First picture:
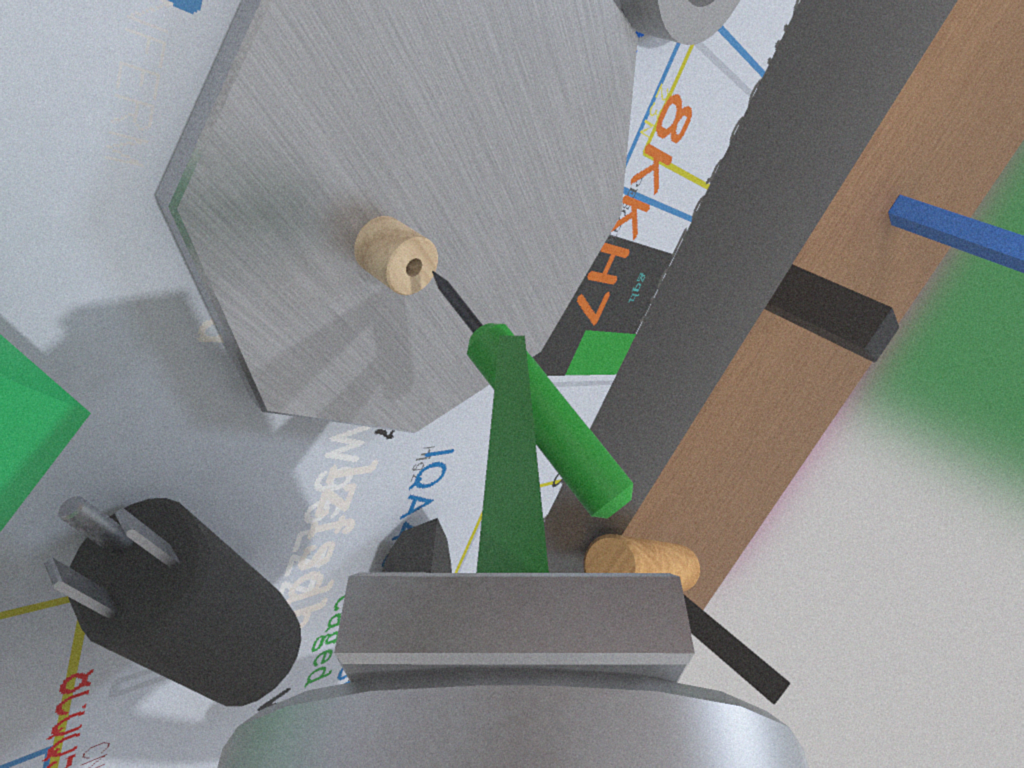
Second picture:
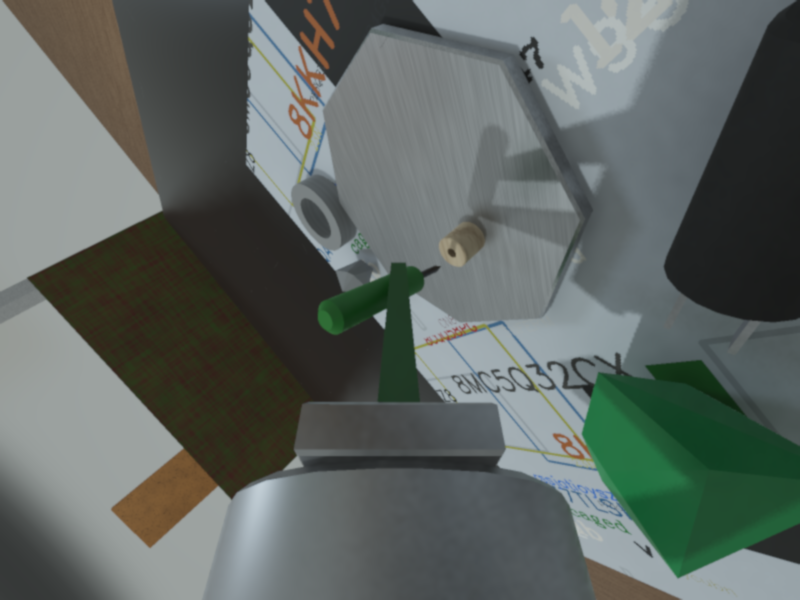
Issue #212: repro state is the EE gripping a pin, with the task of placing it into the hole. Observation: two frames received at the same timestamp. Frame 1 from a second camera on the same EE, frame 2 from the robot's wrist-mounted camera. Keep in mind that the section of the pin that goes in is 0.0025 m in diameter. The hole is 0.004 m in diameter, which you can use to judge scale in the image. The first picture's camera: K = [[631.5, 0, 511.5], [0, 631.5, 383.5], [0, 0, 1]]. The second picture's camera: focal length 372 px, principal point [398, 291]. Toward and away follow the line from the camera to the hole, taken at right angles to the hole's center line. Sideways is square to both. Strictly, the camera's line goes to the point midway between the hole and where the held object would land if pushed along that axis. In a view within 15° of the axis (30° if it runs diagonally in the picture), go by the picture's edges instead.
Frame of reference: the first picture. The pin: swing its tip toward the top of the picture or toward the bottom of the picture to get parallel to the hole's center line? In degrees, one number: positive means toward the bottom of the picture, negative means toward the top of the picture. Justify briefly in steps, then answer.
Tip at [432, 271]
50 mm back along its center line: [594, 477]
If it were straight, that would be at [632, 404]
The difference has a component of 86.5 px toward the bottom of the picture
At about 6.1 px/mm, that's 86.5 / 6.1 = 14.2 mm
Its rear end leans asin(14.2 / 50) = 16° that way, so its tip points toward the top of the picture
Answer: 16

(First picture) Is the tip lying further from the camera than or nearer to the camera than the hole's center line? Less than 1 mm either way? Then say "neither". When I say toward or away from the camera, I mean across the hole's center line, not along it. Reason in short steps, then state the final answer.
The first picture: tip at [432, 271], hole at [414, 267]
The second picture: tip at [440, 266], hole at [451, 253]
Let g be the gap along the axis, d the offset away from the first picture's camera, and s the offset downward in the first picture
s ≈ -1.4 mm
In the first picture it looks 3.3 mm out along the axis: 0.69 g + 0.72 d + 0.01 s = 3.3
In the second picture it looks 6.3 mm out along the axis: 0.79 g - 0.23 d - 0.56 s = 6.3
Solving: g = 6.5 mm, d = -1.6 mm
Answer: Nearer

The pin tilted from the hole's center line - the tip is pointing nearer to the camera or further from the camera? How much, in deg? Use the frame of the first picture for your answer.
Nearer, 18 degrees

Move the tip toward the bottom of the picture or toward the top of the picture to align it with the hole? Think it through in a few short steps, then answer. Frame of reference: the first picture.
Tip at [432, 271], hole at [414, 267]
Gap along the axis ≈ 6.5 mm
Pushed straight in, it lands at [413, 258]
Its miss has a component of 7.0 px toward the top of the picture
Scale that way ≈ 4.98 px/mm
Offset = 7.0 / 4.98 = 1.4 mm
Answer: Down
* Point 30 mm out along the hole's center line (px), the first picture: [514, 335]
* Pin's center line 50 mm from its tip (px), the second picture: [344, 311]
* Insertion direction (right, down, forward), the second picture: [0.67, -0.58, 0.46]
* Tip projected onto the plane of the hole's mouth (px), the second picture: [451, 257]

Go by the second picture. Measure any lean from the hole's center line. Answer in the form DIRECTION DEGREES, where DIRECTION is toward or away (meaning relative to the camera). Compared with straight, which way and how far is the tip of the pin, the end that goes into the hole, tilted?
away 22

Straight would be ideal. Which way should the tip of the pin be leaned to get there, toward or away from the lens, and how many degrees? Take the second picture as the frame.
Toward the lens, 22°
